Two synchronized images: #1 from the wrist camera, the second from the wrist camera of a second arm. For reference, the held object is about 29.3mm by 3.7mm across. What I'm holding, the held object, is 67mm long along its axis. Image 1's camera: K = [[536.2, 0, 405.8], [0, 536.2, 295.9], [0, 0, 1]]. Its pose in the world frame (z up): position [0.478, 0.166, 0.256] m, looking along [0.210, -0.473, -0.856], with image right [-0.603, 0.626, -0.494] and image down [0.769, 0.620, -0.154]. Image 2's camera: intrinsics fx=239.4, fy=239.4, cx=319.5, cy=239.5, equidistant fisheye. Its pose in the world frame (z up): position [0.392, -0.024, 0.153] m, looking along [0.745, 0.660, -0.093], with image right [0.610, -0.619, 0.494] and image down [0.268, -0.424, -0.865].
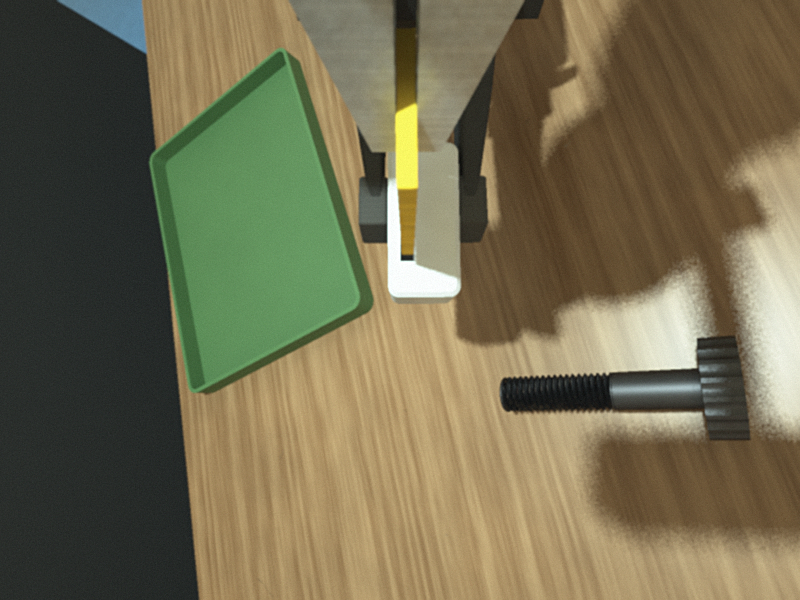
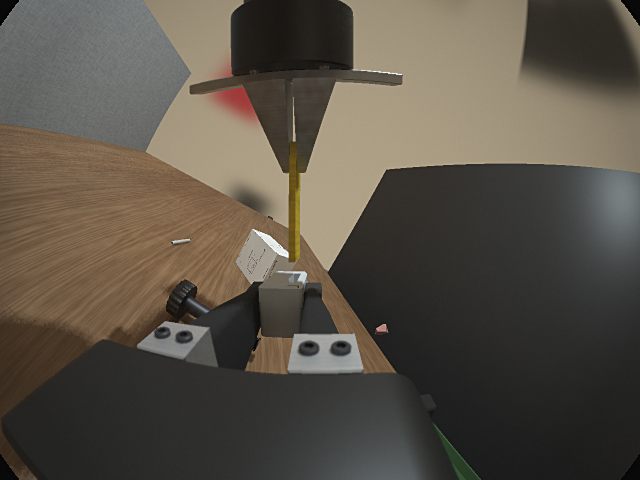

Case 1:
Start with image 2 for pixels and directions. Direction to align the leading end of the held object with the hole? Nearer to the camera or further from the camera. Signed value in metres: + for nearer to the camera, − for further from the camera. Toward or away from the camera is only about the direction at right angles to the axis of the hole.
0.0002
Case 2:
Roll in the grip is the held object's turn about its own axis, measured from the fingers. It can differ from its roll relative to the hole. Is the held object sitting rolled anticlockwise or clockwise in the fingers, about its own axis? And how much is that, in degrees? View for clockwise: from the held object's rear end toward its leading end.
Anticlockwise, 1°
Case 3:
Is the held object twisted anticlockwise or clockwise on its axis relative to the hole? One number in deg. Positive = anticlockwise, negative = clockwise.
0
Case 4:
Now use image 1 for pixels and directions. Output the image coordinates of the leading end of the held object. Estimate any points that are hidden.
(407, 206)
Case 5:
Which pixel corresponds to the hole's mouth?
(406, 214)
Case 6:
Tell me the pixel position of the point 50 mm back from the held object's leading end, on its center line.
(406, 142)
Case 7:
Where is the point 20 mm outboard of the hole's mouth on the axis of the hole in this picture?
(406, 197)
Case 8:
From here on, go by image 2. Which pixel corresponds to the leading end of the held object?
(294, 259)
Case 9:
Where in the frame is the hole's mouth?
(294, 277)
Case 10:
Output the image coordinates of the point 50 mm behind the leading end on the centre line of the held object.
(295, 175)
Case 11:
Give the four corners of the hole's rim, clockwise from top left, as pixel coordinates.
(293, 273), (300, 273), (296, 282), (287, 282)
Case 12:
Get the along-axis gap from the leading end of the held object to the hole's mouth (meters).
0.0107 m
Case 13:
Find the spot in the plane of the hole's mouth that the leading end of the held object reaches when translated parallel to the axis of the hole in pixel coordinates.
(294, 277)
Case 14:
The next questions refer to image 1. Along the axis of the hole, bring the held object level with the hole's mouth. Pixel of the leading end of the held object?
(407, 215)
